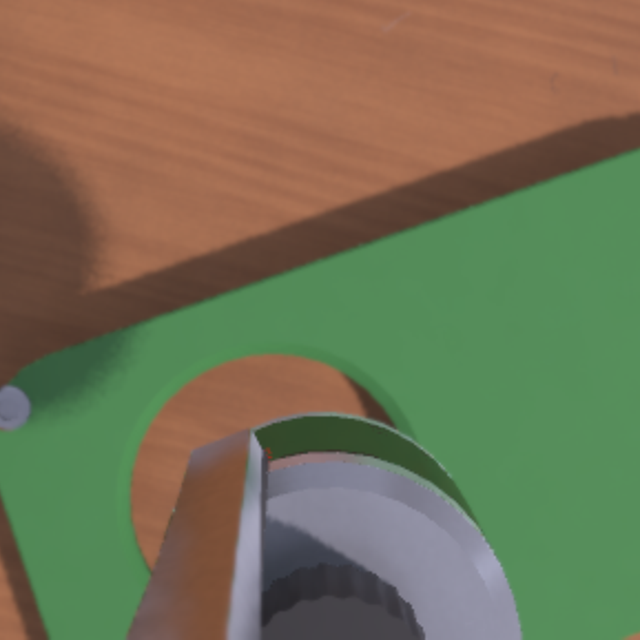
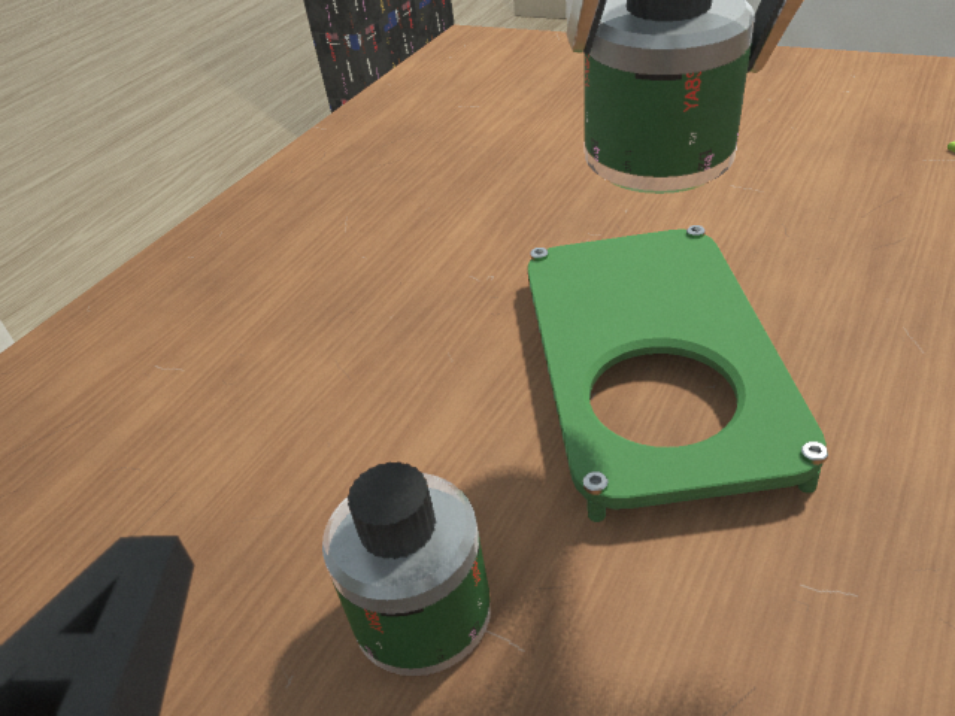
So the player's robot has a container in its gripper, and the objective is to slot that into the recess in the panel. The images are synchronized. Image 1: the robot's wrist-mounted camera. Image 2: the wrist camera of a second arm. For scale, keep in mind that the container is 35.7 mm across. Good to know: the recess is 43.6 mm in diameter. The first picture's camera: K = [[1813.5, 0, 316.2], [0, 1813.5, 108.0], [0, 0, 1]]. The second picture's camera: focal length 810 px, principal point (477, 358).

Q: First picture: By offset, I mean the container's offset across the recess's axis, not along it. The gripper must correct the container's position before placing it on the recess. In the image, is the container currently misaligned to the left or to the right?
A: To the right
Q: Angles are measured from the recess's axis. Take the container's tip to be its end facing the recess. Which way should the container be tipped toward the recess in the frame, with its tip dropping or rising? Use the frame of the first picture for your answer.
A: dropping
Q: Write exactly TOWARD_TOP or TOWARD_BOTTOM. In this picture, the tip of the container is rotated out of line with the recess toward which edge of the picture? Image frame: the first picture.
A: TOWARD_TOP
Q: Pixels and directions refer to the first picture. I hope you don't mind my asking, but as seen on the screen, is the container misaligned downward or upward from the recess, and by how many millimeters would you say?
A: Upward, 3 mm
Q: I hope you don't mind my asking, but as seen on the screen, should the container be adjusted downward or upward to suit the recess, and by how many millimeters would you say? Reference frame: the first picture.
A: Downward, 3 mm
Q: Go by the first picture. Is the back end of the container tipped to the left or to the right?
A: left
